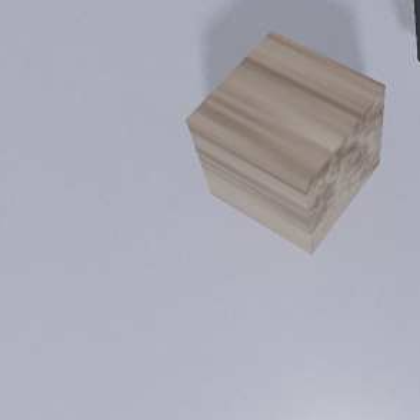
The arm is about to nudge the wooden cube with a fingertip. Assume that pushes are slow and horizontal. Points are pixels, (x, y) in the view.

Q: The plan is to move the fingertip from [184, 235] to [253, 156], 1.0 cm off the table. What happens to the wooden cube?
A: It slides, and turns clockwise by about 25° (seen from above).
